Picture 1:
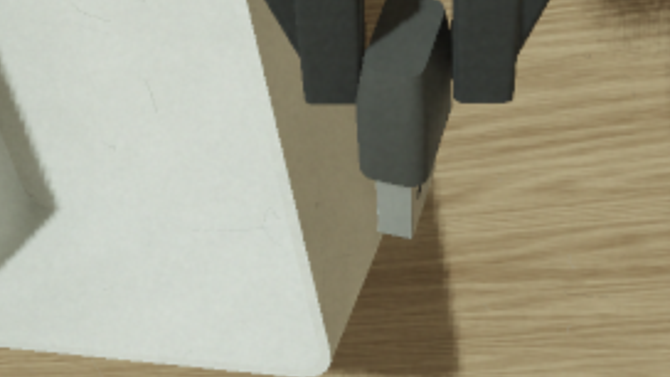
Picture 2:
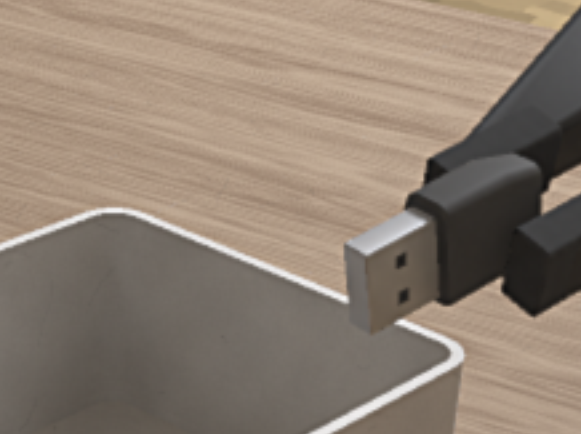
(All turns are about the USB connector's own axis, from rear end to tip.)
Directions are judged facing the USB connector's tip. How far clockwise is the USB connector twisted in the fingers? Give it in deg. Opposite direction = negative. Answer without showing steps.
-15
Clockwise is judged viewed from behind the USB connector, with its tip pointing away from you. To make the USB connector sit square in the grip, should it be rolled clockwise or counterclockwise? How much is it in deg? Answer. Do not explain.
15 degrees counterclockwise
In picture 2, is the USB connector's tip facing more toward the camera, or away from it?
toward
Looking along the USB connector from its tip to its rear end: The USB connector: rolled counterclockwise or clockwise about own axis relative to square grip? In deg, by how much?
15 degrees counterclockwise
